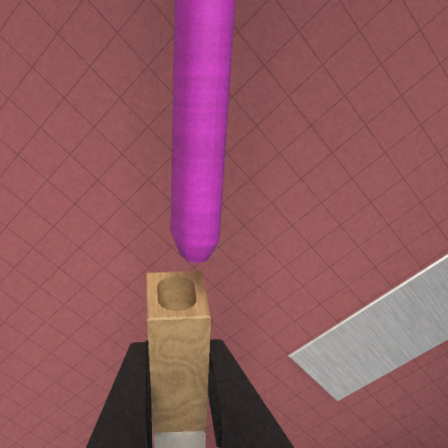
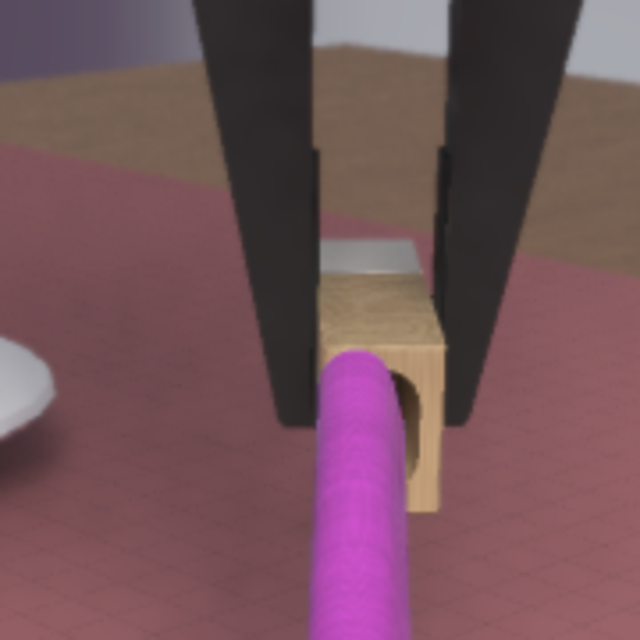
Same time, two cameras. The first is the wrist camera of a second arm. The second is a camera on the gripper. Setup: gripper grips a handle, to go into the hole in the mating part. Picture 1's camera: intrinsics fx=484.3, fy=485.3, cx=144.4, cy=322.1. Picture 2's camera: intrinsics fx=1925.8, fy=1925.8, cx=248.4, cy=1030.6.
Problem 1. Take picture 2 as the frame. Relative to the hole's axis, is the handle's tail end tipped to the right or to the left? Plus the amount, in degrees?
4° left
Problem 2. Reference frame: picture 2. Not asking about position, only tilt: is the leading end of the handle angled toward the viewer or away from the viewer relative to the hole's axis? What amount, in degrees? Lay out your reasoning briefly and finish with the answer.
If it were straight, the handle would be seen about 15° from end-on
It's seen about 25° from end-on
Its tail end leans 25 - 15 = 10° away from the viewer, so its leading end points toward the viewer
Answer: 10° toward
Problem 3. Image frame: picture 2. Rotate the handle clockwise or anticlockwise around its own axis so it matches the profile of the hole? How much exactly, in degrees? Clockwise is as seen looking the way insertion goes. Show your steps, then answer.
Across its leading end, its midline runs from (341,397) to (383,386)
Matched to the hole, that would run from (340,391) to (383,392)
So it's rolled about 16° anticlockwise
Answer: 16° clockwise
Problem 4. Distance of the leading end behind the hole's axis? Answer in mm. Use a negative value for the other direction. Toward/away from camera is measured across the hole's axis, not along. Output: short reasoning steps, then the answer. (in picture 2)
Picture 2: leading end at (362,391), hole at (381,432)
Picture 1: leading end at (193,255), hole at (176,292)
Let g be the gap along the axis, d the offset away from picture 2's camera, and s the offset to the right in picture 2
s ≈ -1.3 mm
In picture 2 it looks -4.4 mm out along the axis: 0.28 g + 0.96 d + 0.01 s = -4.4
In picture 1 it looks 7.0 mm out along the axis: 0.83 g + 0.54 d - 0.14 s = 7.0
Solving: g = 13.8 mm, d = -8.6 mm
Answer: -8.6
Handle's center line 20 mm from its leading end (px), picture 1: (198,145)
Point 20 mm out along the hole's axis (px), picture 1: (175,208)
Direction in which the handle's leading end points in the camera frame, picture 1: [0.01, 0.89, 0.46]
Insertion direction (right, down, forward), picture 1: [0.05, 0.79, 0.61]
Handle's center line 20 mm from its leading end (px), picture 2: (361,485)
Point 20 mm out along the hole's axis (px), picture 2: (391,489)
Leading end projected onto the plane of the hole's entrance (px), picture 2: (356,357)
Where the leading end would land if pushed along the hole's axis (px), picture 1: (192,314)
